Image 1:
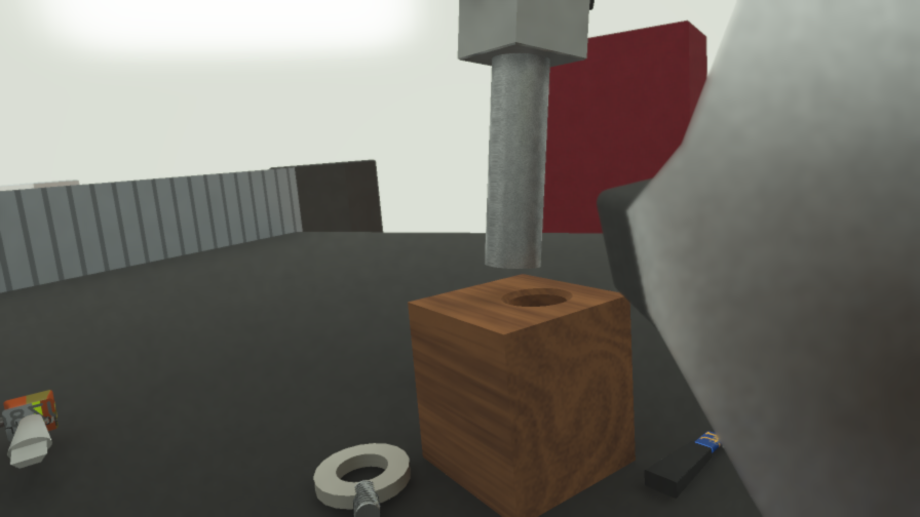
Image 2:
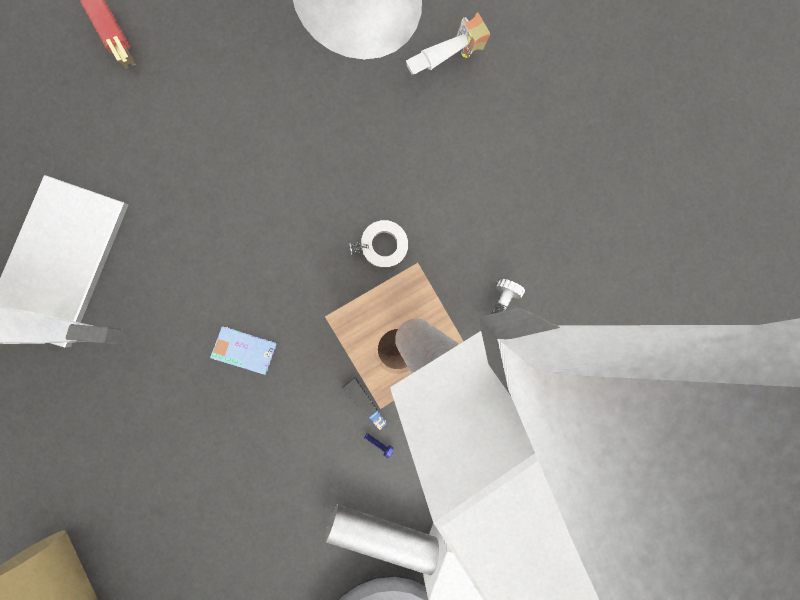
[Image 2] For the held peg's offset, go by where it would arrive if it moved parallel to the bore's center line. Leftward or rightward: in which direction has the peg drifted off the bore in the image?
Rightward
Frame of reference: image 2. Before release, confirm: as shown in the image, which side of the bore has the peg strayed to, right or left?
Right
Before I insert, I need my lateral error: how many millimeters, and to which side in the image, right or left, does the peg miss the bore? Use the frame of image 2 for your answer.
7.1 mm, right
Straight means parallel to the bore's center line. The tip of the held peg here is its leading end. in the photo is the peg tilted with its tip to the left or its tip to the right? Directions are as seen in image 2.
left
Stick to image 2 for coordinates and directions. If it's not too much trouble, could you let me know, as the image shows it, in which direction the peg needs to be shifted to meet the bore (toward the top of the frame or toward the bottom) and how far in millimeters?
Toward the bottom of the frame, 6.3 mm
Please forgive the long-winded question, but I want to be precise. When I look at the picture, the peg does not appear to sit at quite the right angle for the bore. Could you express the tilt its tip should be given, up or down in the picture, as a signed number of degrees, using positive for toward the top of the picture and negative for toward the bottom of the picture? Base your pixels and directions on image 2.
-7°
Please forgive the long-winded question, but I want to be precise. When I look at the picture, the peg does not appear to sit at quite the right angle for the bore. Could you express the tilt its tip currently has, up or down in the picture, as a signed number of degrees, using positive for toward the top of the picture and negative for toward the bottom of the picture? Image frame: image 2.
+7°
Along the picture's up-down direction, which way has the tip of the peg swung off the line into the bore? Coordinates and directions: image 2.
Upward
